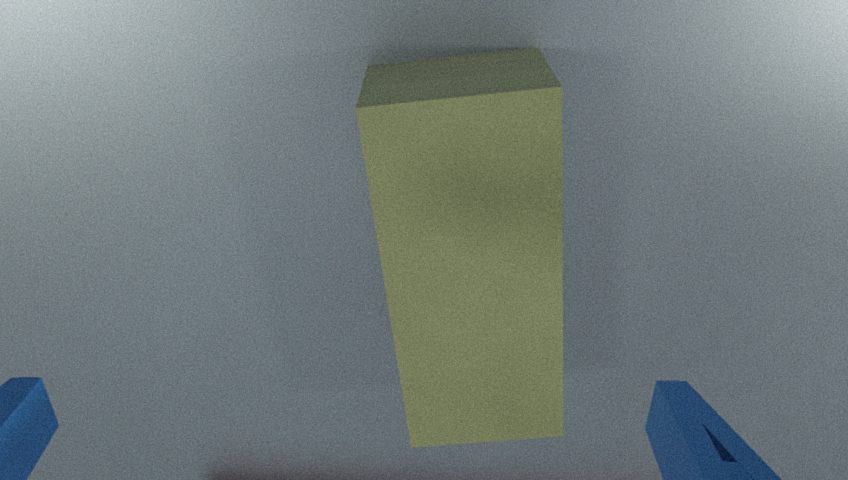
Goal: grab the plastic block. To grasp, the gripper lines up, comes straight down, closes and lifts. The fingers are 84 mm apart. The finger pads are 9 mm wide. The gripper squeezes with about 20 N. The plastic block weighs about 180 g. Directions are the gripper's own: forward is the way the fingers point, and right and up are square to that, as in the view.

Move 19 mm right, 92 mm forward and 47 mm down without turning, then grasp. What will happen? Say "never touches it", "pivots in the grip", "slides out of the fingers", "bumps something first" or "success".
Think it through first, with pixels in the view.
Open fingertips: [311, 299] and [594, 300]
Their height above the table: 28 mm
Way in: clear.
The fingers overlap it by 10 mm from their tips.
Width at the pads: 48 mm
Once gripped, the pads press on it head-on.
Weight: about 180 g
Center of mass: [470, 260], 8 mm horizontally from the middle of where it's gripped
The pads can hold that.
Answer: success

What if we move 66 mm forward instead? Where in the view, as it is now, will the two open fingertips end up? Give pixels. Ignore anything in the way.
[194, 194] and [564, 196]
